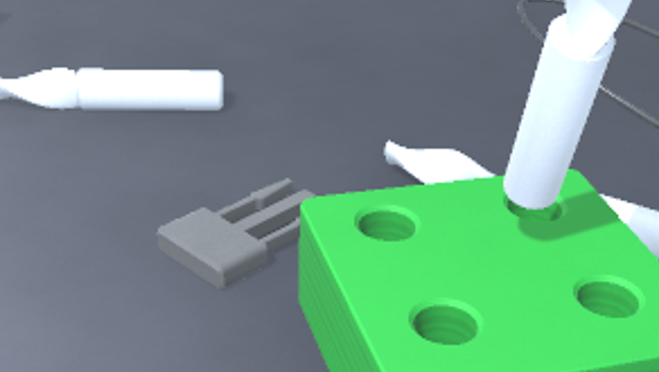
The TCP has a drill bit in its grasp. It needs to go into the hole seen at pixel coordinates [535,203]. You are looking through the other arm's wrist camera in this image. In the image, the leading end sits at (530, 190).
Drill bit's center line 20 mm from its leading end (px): (551, 126)
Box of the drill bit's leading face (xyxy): [508, 172, 551, 208]
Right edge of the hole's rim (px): (562, 208)
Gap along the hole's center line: 14.3 mm
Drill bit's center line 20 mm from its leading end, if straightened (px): (545, 105)
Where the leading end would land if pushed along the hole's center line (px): (519, 245)
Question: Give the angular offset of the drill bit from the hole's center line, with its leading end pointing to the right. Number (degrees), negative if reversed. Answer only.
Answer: -5
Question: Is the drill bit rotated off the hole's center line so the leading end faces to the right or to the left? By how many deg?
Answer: 5° left
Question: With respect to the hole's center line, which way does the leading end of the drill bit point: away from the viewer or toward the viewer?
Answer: Away
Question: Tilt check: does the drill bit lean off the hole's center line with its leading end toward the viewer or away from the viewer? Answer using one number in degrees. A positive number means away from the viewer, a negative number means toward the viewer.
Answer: 20
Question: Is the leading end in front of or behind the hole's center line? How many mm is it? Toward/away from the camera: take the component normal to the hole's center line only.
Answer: 18.9 mm in front
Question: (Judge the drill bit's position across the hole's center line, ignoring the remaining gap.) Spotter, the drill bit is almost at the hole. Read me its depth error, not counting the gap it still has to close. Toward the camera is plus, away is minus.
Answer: +18.9 mm
